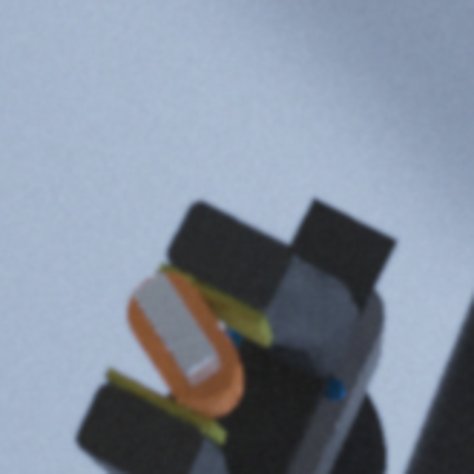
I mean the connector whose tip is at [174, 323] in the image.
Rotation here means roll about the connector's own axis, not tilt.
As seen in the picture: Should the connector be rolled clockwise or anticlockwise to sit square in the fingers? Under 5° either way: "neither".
anticlockwise
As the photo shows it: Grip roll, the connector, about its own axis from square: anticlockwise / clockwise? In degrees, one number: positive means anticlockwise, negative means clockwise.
-29
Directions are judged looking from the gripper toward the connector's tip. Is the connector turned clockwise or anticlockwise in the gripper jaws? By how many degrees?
anticlockwise, 29°
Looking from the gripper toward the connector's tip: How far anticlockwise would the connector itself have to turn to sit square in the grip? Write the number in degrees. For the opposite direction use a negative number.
-29
